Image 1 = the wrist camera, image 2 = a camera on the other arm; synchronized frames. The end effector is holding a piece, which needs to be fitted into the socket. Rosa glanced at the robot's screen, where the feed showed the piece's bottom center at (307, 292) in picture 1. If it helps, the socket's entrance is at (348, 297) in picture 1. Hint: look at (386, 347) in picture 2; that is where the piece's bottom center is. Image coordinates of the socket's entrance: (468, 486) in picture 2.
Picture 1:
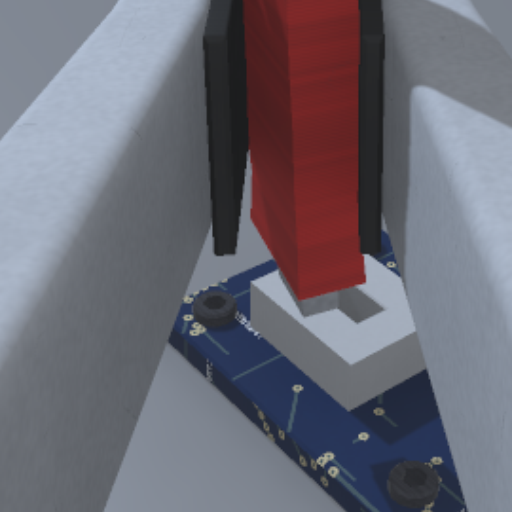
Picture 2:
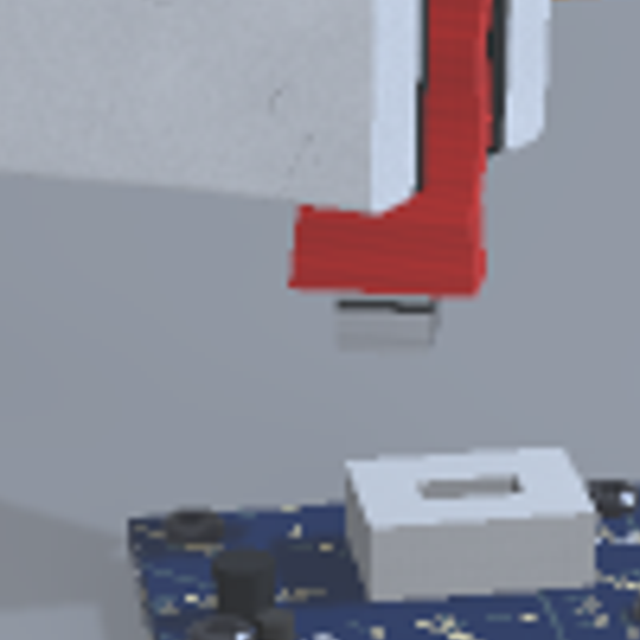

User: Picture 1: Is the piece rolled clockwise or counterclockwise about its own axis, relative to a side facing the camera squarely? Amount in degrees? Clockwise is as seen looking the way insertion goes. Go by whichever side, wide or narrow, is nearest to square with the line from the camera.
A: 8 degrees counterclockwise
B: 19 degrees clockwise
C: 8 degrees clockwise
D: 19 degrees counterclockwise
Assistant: D
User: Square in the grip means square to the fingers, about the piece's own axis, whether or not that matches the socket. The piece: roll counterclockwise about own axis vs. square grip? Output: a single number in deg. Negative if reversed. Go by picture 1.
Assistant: 21
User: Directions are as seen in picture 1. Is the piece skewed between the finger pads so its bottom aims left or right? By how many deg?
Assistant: Right, 1 degree
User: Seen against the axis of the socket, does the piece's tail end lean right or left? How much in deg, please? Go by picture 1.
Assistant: Left, 3 degrees
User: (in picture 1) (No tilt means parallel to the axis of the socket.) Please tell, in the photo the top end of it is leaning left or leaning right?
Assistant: left
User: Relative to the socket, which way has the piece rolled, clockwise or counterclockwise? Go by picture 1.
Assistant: Clockwise
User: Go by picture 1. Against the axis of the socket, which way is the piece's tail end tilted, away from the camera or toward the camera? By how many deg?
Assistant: Toward, 1 degree
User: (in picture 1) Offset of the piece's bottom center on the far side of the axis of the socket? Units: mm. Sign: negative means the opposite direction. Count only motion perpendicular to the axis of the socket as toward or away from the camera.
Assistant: -11.3
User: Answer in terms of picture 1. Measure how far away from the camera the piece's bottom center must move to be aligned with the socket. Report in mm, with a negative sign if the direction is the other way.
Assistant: 11.3
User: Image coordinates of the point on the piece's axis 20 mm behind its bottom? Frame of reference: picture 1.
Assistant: (302, 138)
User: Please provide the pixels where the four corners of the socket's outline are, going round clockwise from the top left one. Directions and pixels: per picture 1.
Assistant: (312, 287), (340, 273), (385, 308), (357, 322)
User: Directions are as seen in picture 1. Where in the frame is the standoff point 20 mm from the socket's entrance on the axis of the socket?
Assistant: (355, 157)
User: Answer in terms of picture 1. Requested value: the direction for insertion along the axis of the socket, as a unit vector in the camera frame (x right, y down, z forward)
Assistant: [-0.06, 0.90, 0.43]
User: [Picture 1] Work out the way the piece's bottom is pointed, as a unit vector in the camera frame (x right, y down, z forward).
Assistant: [-0.01, 0.90, 0.44]
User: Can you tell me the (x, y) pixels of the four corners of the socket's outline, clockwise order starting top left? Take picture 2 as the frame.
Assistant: (415, 480), (513, 473), (522, 492), (423, 499)
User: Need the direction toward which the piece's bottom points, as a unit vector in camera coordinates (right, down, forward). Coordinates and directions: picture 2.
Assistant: [0.01, 0.86, 0.51]
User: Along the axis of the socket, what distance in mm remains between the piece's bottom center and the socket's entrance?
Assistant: 9.1 mm
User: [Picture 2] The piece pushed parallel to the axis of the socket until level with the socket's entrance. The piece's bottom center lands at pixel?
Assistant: (386, 445)
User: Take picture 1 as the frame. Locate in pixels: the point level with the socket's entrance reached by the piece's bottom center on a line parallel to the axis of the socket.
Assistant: (306, 357)
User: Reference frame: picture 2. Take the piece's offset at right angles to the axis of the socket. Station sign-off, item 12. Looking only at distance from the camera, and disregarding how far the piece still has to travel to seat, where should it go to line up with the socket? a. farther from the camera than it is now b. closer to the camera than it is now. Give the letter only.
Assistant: b
